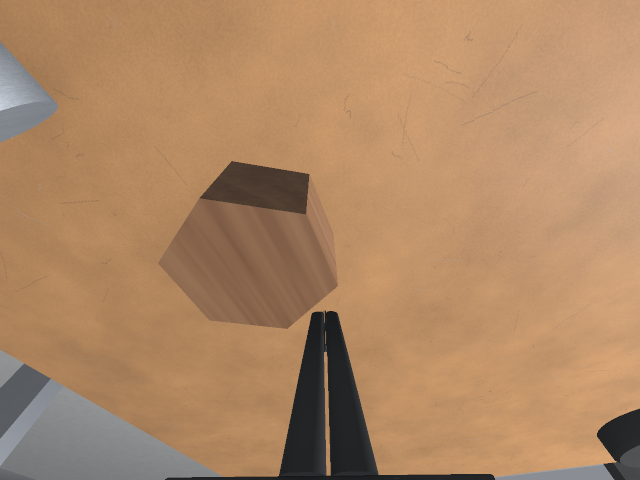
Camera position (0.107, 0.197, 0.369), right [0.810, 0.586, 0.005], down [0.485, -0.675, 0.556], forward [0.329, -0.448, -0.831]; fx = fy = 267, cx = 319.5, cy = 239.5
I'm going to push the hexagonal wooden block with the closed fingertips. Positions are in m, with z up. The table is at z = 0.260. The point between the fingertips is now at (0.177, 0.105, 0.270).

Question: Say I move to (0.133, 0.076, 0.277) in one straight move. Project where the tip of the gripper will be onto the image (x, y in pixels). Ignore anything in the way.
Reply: (224, 323)

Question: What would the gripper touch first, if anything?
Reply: Nothing

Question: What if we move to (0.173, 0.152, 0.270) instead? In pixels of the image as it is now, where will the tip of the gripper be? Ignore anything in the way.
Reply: (377, 255)

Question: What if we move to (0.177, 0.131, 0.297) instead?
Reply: (362, 331)

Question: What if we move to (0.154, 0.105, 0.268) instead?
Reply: (290, 294)
